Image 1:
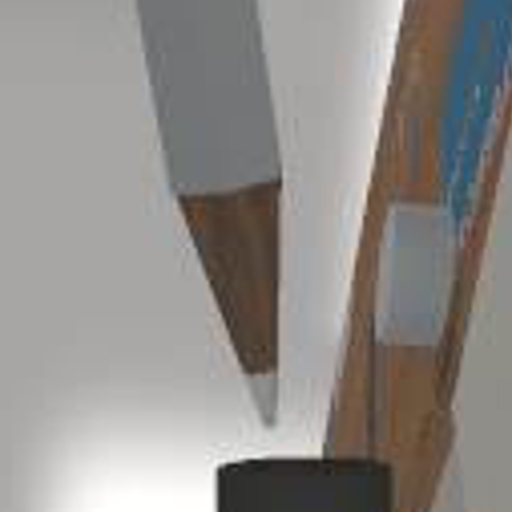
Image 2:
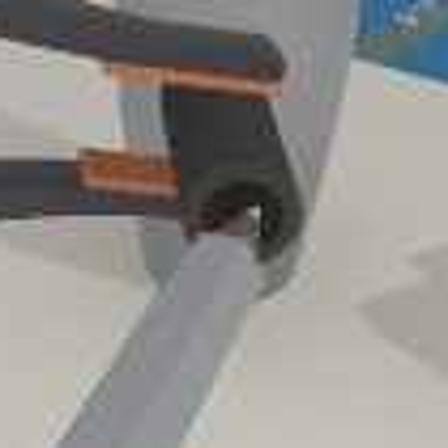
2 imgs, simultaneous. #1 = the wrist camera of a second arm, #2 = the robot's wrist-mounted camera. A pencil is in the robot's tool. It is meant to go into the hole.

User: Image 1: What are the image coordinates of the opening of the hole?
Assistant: (303, 465)

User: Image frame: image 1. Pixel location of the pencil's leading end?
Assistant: (270, 426)

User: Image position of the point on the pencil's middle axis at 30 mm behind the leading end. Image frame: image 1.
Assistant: (215, 106)

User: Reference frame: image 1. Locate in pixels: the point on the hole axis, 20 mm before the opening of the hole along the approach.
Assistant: (303, 246)

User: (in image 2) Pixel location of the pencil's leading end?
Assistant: (256, 210)

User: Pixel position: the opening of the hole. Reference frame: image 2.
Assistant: (242, 217)

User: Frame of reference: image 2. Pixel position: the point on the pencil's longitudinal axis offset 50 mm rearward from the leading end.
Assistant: (169, 360)

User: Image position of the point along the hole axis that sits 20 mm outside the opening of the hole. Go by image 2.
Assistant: (261, 295)

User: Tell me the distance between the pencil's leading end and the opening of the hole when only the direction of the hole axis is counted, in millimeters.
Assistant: 3.5 mm

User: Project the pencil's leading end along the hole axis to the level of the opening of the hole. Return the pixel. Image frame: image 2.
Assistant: (253, 198)

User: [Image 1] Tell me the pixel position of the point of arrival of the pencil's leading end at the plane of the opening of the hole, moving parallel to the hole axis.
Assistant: (271, 464)

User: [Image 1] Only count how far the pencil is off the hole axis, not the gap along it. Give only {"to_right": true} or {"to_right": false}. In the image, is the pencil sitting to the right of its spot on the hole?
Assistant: {"to_right": false}

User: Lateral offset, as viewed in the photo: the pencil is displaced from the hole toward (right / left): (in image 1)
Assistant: Left

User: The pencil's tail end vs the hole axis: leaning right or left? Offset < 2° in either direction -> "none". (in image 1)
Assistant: Left

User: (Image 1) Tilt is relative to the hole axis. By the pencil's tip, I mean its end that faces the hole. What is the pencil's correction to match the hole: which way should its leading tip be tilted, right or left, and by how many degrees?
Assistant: Left, 9 degrees

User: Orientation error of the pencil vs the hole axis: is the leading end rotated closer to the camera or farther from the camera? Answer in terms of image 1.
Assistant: Farther

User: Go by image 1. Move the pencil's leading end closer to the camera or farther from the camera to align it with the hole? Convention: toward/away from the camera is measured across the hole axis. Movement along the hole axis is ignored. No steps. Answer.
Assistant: Closer
